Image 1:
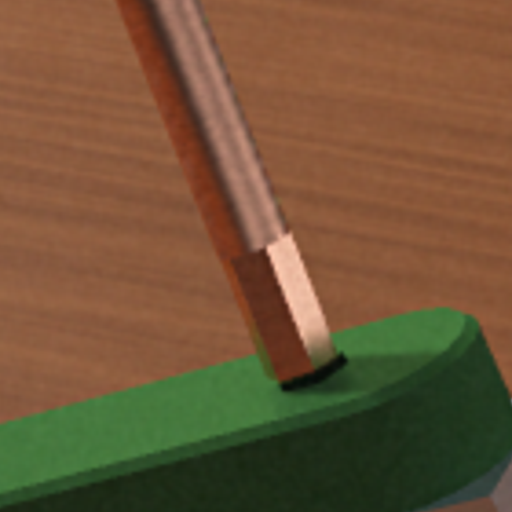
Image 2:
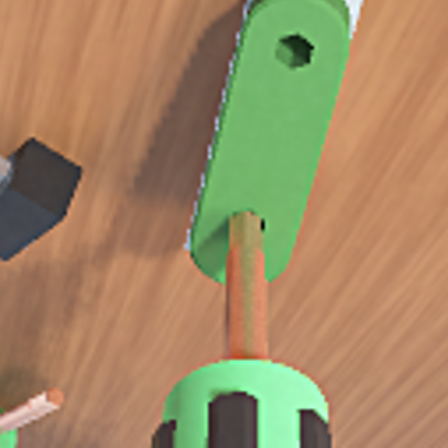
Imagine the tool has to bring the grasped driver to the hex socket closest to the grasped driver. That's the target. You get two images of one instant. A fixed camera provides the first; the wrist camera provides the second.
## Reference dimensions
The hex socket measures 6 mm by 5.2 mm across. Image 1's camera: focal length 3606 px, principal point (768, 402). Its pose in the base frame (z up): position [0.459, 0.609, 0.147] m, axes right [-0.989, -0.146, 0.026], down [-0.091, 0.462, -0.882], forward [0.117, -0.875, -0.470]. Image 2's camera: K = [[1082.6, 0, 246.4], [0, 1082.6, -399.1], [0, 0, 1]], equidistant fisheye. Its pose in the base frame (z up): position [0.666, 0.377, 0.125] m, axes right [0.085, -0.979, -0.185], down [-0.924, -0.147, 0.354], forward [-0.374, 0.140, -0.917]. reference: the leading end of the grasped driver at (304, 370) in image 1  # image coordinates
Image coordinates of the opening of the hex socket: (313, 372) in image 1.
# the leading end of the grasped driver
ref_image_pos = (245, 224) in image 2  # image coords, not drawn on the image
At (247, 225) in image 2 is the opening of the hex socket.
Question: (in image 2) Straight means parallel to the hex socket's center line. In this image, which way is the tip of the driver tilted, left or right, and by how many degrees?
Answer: Left, 6 degrees

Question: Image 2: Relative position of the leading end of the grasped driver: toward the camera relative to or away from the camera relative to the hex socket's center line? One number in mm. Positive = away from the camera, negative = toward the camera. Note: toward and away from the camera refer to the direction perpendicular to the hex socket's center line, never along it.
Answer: -0.5

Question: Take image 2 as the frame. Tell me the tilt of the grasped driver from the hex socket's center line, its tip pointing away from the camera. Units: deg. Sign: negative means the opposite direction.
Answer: -1

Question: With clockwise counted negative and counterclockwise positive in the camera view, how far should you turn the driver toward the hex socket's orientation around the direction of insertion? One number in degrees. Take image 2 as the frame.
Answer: -13°
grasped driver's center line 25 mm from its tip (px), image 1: (177, 49)
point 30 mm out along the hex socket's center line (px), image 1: (140, 0)
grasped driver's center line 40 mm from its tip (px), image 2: (245, 389)
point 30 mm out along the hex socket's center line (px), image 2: (221, 337)
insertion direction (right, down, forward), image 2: [0.11, 0.03, 0.99]
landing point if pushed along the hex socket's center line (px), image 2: (245, 222)
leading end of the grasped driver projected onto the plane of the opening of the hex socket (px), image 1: (306, 375)
